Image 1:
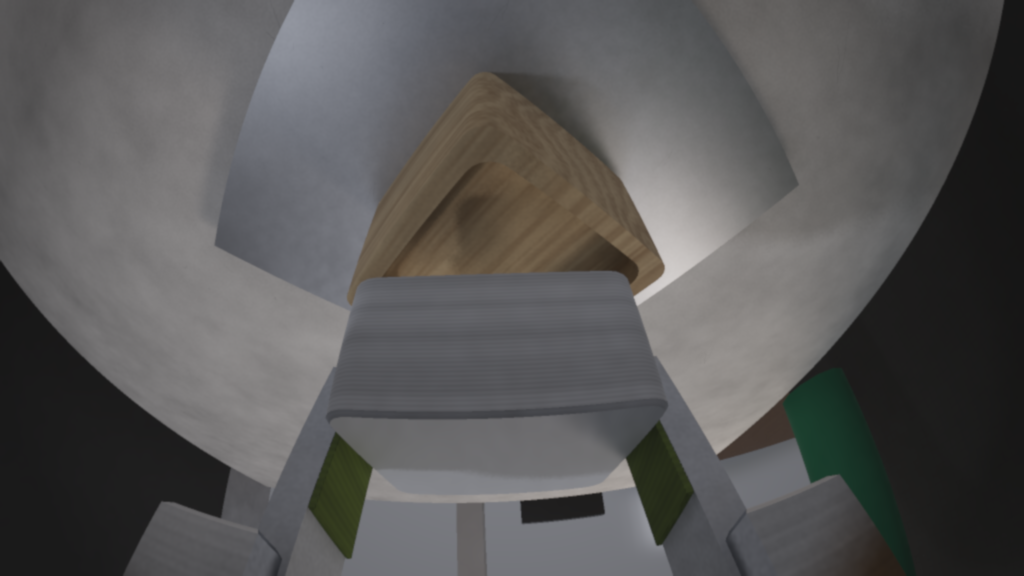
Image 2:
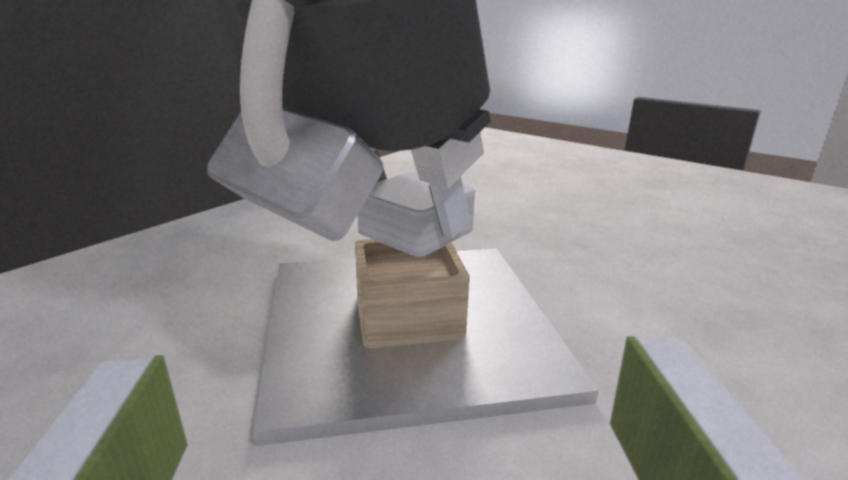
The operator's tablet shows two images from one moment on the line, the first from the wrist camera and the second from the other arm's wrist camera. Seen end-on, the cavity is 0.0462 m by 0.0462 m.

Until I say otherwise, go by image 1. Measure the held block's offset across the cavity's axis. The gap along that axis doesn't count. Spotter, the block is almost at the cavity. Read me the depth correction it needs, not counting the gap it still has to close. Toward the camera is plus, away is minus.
+3 mm

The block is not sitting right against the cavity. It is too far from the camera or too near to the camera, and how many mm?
Too far from the camera, by 3 mm.

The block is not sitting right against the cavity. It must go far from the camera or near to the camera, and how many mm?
Near to the camera, by 3 mm.

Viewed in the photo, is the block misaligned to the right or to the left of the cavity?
Left

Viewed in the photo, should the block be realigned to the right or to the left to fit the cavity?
Right

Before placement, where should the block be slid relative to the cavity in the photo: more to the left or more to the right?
It should be slid more to the right.
